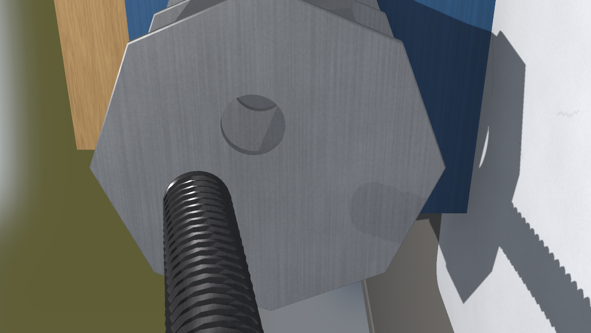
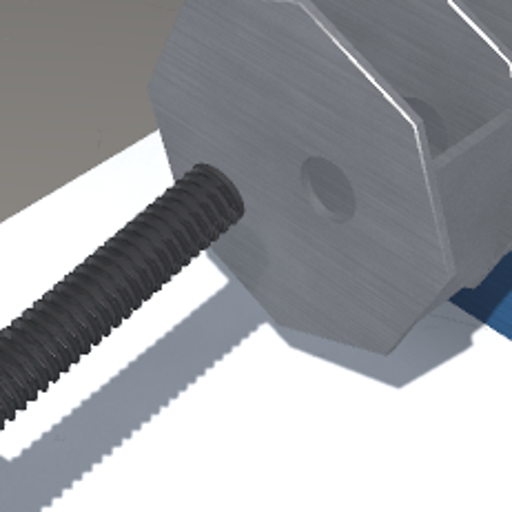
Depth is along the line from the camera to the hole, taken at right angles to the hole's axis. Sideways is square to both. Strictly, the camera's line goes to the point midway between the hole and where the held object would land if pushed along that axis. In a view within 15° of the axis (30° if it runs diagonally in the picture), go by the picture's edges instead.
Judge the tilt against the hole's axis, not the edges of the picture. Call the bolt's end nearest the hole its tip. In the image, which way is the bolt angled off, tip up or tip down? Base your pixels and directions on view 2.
Tip up
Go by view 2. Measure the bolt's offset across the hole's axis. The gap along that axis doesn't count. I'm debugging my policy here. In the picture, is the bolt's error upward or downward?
Upward
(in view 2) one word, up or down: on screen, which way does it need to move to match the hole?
down
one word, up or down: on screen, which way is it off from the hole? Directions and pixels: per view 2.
up
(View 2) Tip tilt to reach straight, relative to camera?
8° away from the camera.
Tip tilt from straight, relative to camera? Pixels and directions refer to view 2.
8° toward the camera.
